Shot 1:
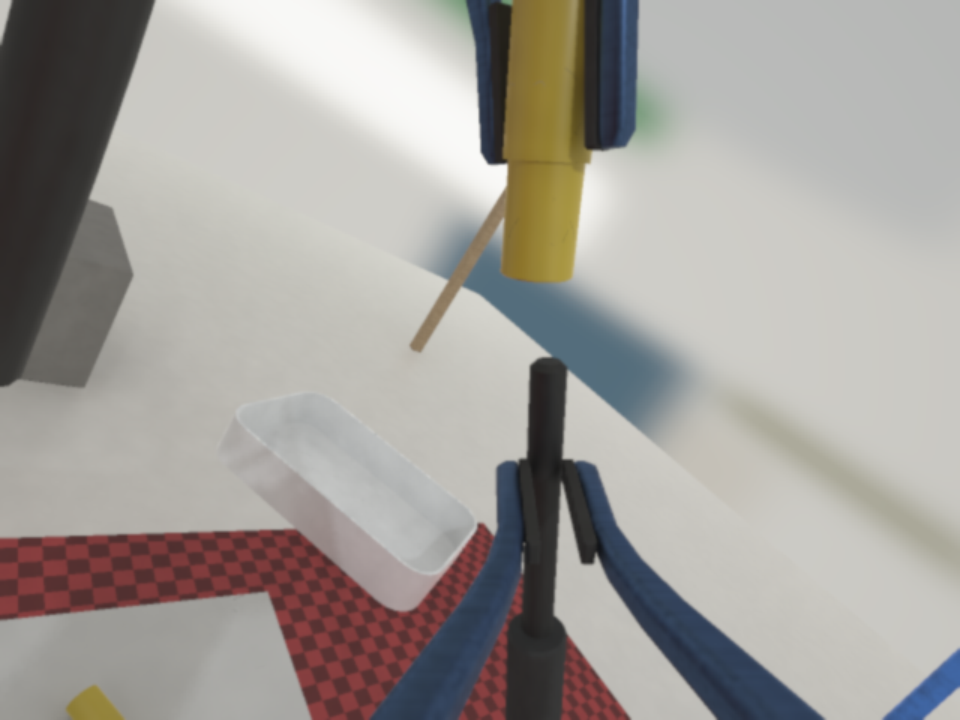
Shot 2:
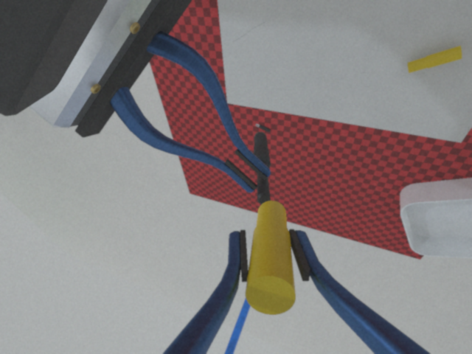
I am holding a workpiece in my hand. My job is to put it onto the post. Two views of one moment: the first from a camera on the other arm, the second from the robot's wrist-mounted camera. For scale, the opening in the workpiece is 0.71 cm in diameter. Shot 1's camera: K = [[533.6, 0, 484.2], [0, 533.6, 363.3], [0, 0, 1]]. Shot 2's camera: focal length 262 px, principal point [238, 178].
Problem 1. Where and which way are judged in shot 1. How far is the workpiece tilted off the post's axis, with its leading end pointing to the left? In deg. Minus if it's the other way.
3
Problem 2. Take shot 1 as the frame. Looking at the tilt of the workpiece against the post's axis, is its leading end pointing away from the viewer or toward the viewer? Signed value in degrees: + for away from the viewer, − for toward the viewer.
2
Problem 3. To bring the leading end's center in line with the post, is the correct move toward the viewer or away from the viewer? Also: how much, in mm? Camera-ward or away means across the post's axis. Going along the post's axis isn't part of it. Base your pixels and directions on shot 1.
2 mm toward
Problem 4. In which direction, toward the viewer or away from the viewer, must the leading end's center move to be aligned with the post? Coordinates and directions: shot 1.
Toward
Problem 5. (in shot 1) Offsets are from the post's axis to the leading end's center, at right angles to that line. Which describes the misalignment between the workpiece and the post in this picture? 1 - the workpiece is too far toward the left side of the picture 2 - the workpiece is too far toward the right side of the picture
1
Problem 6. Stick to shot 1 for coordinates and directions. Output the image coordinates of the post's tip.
[548, 360]
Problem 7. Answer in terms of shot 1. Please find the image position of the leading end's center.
[536, 275]
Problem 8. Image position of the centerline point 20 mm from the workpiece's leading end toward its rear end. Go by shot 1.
[547, 146]
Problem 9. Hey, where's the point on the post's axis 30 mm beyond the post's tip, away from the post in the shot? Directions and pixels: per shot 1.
[557, 176]
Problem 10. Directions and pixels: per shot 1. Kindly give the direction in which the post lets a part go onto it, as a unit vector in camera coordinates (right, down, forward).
[0.00, 0.95, 0.32]
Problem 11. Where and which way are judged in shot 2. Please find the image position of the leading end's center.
[271, 212]
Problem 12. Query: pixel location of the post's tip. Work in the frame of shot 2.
[263, 199]
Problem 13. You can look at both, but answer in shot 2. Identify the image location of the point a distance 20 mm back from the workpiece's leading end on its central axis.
[271, 239]
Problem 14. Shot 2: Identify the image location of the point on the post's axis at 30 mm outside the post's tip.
[265, 233]
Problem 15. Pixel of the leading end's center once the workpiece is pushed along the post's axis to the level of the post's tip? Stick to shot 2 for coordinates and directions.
[270, 199]
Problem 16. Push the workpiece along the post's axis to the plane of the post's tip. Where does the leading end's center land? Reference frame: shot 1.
[533, 357]
